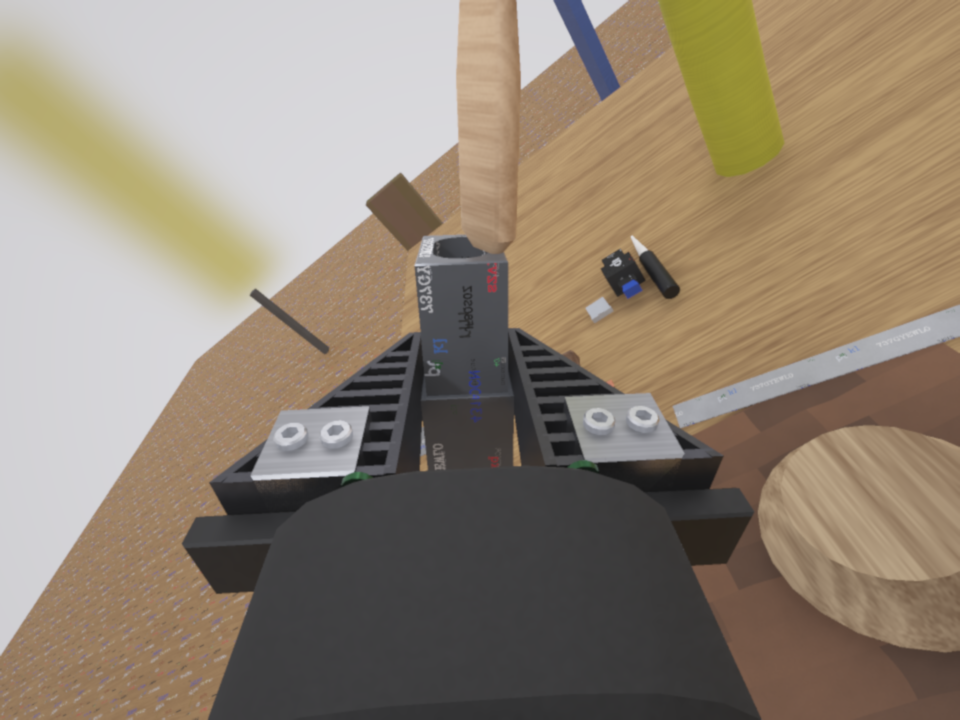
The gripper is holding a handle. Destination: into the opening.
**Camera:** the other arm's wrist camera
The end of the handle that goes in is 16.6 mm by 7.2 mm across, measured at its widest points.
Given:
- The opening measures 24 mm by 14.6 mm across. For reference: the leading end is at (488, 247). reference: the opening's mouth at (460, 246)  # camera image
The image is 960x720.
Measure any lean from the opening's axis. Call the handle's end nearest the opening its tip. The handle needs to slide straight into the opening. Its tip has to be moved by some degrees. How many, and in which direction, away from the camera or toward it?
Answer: 7 degrees, toward the camera.
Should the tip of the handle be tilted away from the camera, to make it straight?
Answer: No
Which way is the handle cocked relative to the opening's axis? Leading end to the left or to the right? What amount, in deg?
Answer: 0°
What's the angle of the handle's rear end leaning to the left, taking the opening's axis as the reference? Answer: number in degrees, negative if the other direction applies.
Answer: 0
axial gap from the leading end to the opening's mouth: 1 mm
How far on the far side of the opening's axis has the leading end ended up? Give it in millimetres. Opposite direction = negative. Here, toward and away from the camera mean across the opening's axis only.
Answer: -5
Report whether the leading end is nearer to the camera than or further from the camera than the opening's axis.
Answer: nearer
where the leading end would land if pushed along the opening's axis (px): (488, 250)
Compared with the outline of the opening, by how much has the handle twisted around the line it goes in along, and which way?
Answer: Anticlockwise, 38°.
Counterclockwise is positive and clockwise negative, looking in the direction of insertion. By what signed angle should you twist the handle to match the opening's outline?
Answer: -38°
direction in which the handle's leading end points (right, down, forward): [0.02, 0.82, 0.57]
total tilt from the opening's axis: 7°
